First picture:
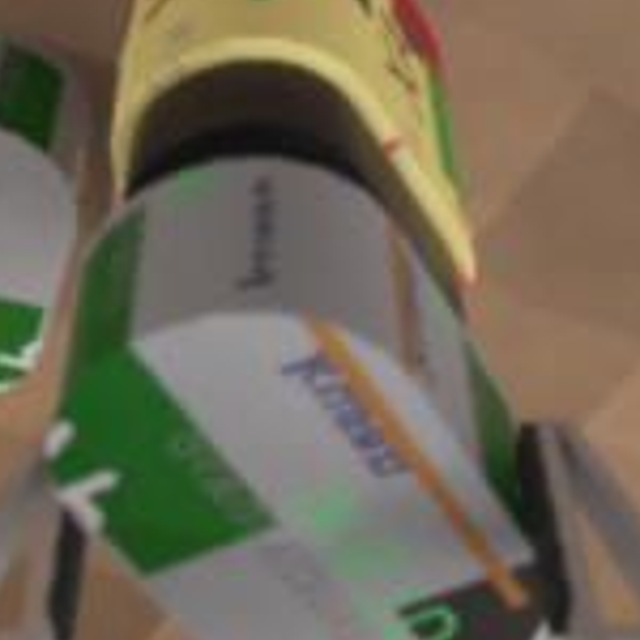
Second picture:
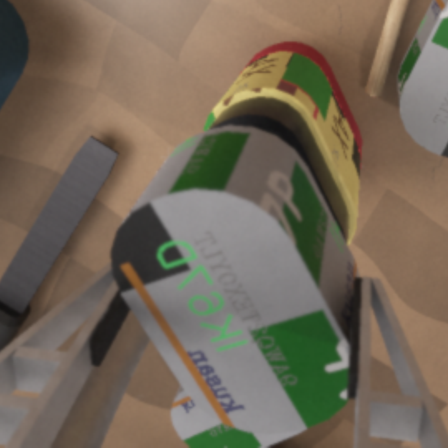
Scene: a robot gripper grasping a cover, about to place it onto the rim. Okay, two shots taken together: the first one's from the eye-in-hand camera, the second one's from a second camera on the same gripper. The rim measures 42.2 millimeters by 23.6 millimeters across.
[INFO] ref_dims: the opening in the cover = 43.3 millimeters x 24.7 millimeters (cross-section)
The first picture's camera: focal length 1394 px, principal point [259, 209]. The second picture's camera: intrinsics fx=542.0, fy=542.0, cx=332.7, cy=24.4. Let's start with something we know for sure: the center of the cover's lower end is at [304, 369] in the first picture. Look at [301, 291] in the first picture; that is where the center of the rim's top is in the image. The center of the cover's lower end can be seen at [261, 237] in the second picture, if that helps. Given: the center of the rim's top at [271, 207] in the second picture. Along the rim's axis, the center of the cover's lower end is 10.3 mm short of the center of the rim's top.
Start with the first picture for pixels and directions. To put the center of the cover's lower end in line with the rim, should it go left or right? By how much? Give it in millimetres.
0.0 mm

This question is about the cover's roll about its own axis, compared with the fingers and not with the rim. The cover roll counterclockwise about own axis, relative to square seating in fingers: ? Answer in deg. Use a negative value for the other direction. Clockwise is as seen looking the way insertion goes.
28

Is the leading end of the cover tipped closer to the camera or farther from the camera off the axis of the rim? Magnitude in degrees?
farther, 4°

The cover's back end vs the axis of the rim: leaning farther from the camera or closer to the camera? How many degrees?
closer, 4°
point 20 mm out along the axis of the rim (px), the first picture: [306, 452]
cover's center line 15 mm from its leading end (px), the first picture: [307, 494]
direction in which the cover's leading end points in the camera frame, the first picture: [0.01, -0.58, 0.81]
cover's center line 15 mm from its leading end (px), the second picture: [242, 298]
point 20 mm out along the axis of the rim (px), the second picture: [249, 271]
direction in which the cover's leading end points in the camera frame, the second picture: [0.08, -0.30, 0.95]
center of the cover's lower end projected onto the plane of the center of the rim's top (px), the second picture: [271, 207]
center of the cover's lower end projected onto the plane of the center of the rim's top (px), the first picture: [301, 291]

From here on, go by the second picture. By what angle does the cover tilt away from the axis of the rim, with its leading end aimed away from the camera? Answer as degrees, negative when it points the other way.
-4
